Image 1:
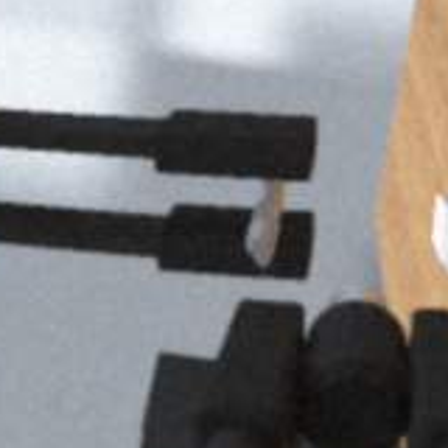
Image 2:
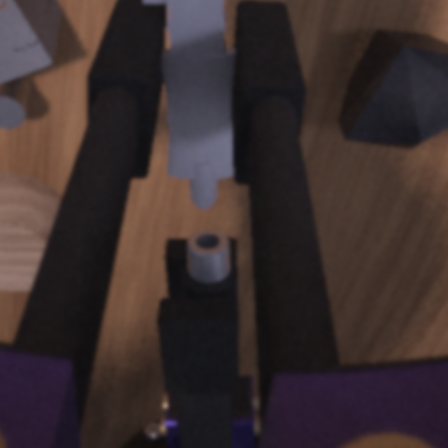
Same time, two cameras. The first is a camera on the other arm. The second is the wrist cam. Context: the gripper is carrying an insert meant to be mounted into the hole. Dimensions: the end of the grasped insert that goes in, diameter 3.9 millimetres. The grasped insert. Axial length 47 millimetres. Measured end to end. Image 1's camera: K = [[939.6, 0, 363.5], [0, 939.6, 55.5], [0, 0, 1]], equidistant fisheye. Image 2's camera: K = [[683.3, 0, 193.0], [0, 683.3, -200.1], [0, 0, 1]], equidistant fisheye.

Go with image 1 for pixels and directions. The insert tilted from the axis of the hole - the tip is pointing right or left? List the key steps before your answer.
Tip at x=259, y=247
30 mm back along its center line: x=274, y=187
If it were straight, that would be at x=282, y=189
The difference has a component of 8.7 px left
At about 6.11 px/mm, that's 8.7 / 6.11 = 1.4 mm
Its tail end leans asin(1.4 / 30) = 3° that way, so its tip points right
So: right
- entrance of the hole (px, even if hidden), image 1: x=358, y=314
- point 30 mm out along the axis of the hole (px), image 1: x=363, y=233
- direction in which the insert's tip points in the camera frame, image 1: [0.03, 0.13, -0.99]
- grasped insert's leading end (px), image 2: x=203, y=204
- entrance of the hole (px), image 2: x=207, y=241
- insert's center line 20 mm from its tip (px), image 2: x=199, y=96
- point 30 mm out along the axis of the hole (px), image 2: x=202, y=106
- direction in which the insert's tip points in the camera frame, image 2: [0.04, 0.99, 0.14]
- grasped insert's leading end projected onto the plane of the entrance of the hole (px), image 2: x=208, y=293
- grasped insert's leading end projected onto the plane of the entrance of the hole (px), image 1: x=237, y=304
